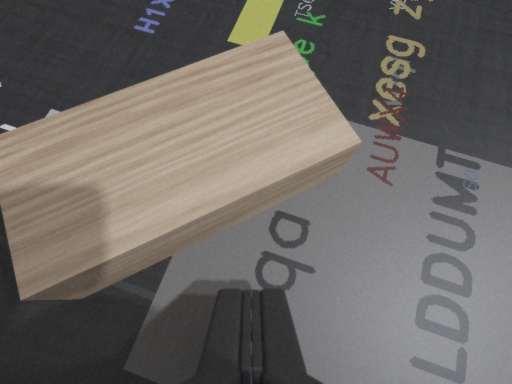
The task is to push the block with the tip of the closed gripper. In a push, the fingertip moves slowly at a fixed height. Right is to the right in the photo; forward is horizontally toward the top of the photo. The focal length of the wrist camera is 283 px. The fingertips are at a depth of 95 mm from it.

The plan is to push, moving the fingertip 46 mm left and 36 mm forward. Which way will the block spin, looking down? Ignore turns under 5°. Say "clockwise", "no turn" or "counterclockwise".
clockwise

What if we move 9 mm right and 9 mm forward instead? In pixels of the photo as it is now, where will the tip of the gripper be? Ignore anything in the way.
[278, 282]
